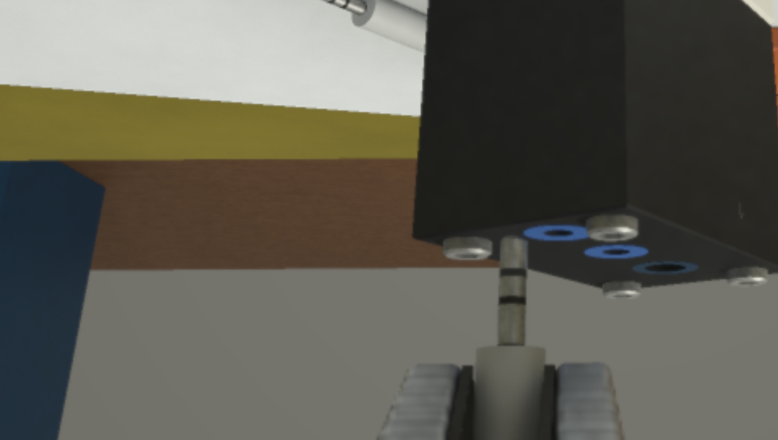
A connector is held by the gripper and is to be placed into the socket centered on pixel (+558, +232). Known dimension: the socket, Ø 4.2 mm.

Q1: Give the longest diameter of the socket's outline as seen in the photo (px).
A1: 31

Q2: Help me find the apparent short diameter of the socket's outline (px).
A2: 7

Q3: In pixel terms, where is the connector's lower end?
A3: [514, 237]

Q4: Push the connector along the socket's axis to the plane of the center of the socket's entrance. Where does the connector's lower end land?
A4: [514, 222]

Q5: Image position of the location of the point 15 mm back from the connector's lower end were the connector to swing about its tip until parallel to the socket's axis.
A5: [510, 357]

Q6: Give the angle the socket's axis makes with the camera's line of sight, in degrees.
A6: 77.7

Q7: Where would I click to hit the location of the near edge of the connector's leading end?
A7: [514, 235]

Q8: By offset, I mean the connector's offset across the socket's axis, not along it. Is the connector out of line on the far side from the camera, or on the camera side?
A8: On the camera side, 6.3 mm.

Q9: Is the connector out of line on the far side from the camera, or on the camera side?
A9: On the camera side, 6.3 mm.
